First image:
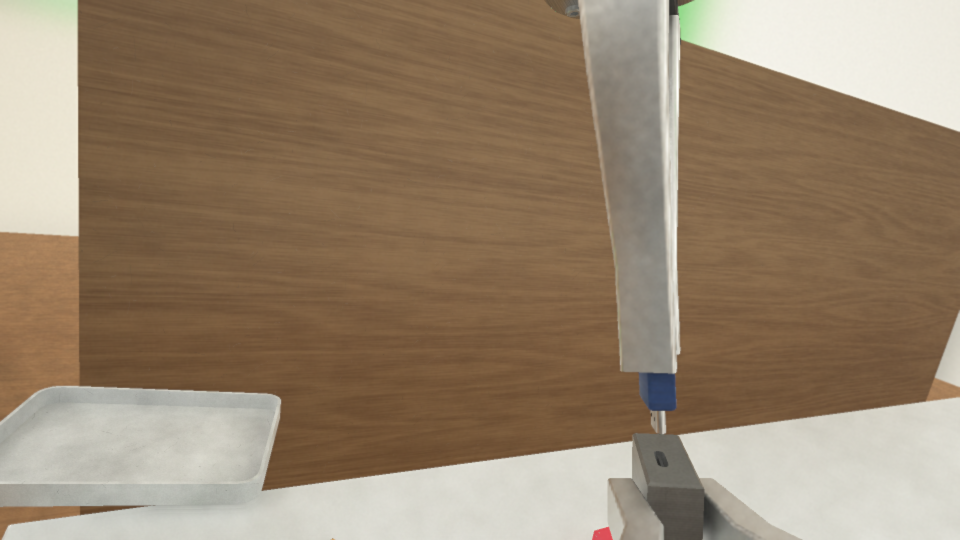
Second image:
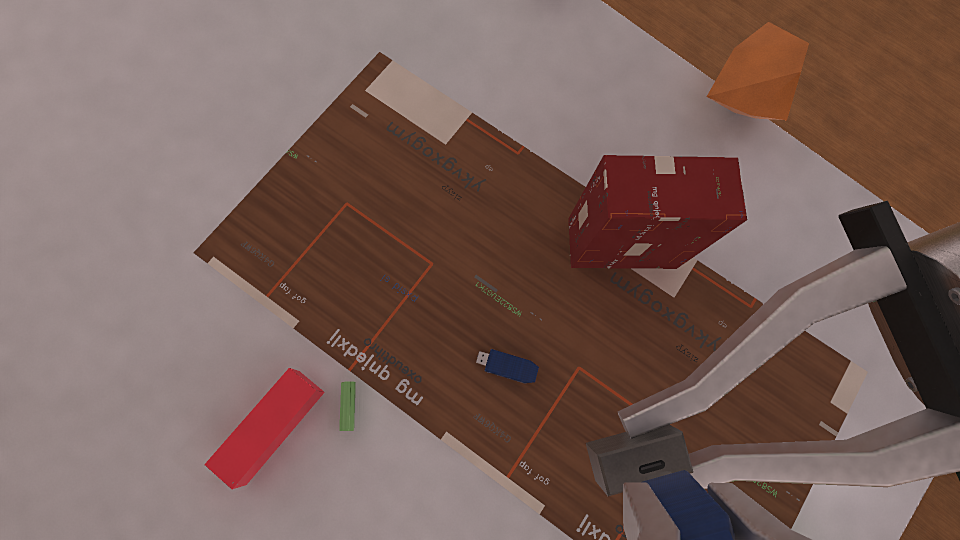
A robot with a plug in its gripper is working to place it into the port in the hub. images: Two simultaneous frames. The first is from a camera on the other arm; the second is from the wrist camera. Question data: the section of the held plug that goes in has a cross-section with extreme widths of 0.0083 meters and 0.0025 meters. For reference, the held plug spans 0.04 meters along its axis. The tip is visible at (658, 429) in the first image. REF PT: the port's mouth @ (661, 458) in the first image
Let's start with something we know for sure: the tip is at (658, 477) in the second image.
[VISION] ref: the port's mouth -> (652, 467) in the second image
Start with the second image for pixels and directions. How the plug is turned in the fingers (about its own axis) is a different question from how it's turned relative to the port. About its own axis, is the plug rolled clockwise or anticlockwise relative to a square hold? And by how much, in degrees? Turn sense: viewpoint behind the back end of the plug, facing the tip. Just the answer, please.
Anticlockwise, 16°
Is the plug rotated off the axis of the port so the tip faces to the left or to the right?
Right
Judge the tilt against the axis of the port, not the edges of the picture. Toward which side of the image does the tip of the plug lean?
Right
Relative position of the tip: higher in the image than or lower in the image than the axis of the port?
Lower
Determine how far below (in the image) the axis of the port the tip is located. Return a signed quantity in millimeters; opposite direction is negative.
1
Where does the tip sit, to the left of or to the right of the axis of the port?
Left
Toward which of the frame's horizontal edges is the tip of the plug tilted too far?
Toward the top edge
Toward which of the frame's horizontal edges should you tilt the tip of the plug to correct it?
Toward the bottom edge
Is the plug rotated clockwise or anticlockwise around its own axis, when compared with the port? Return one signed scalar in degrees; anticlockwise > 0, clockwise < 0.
2
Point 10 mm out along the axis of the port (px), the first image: (661, 422)
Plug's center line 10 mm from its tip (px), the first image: (656, 391)
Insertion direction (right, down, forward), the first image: [0.02, 0.99, 0.14]
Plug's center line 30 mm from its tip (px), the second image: (693, 524)
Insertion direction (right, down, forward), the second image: [-0.04, 0.08, 1.00]
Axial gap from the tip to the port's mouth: 8 mm
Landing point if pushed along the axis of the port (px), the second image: (649, 469)
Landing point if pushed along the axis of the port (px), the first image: (657, 456)
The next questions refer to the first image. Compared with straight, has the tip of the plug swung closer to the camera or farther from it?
closer
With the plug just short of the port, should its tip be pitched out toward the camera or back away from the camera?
Back away from the camera
